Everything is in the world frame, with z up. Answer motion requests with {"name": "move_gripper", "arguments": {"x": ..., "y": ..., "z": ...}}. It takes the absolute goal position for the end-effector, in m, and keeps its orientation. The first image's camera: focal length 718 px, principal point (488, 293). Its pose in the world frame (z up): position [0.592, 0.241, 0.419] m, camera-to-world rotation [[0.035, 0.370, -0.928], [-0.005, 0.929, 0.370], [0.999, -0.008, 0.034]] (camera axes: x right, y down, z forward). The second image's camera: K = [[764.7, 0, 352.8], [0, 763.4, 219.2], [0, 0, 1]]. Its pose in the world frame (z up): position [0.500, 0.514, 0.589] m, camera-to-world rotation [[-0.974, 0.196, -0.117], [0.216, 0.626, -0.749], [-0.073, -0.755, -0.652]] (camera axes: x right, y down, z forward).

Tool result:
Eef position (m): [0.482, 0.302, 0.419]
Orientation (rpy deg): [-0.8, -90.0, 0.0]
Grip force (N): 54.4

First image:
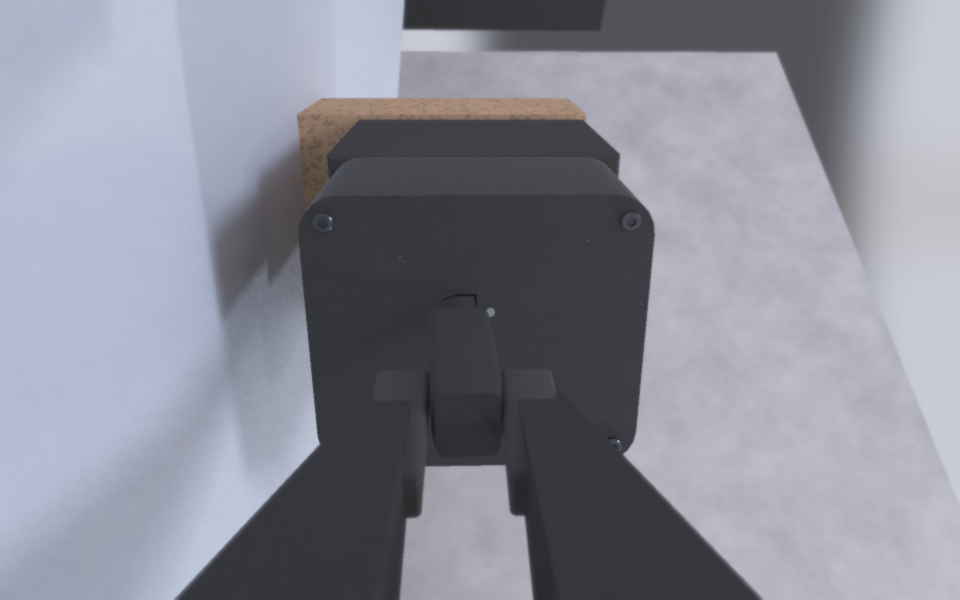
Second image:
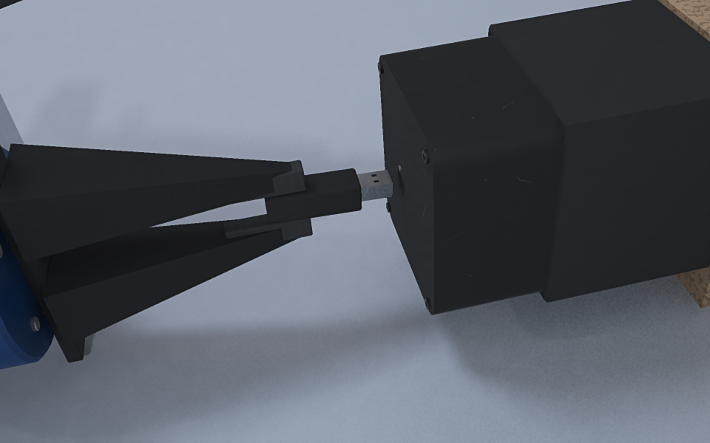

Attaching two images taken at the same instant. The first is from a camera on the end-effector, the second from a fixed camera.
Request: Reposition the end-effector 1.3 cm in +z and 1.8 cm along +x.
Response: {"name": "move_gripper", "arguments": {"x": 0.500, "y": 0.302, "z": 0.432}}

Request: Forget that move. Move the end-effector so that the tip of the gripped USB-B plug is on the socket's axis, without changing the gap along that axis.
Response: {"name": "move_gripper", "arguments": {"x": 0.482, "y": 0.303, "z": 0.420}}
